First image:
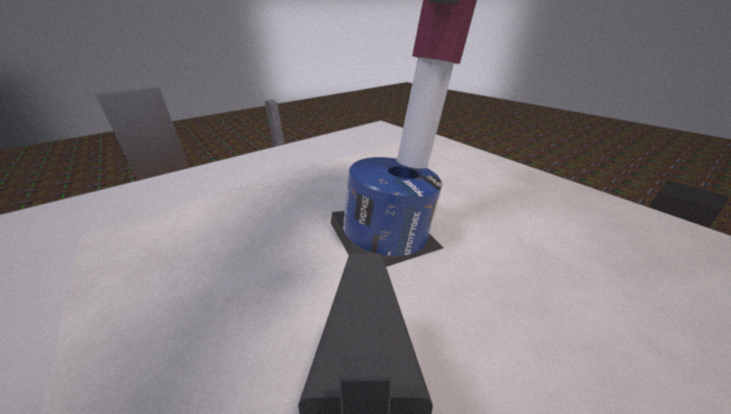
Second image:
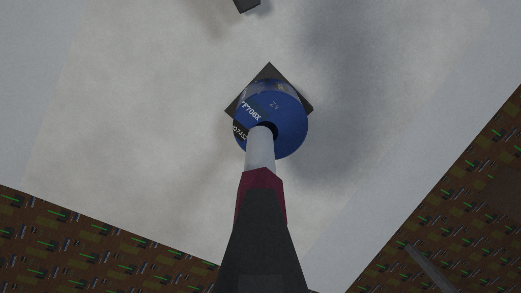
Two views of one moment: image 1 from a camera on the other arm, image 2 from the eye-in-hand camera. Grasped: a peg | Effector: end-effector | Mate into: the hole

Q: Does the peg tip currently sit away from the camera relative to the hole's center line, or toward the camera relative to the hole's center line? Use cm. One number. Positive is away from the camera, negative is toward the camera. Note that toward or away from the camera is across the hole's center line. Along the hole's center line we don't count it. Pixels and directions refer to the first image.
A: -0.08
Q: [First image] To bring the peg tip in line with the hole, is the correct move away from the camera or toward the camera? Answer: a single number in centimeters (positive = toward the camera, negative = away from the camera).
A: -0.08
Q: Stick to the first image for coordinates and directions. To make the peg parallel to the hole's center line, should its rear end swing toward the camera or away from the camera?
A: Toward
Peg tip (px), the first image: (412, 162)
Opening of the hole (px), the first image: (403, 172)
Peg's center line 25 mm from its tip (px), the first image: (419, 133)
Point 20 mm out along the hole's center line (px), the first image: (407, 150)
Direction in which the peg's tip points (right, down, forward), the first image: [-0.15, 0.88, 0.44]
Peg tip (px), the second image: (260, 137)
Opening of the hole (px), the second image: (265, 132)
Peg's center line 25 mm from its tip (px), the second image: (260, 149)
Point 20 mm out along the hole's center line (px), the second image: (266, 141)
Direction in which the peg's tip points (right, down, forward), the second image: [0.00, -0.50, 0.87]
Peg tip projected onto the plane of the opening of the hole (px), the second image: (260, 133)
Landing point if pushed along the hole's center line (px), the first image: (409, 174)
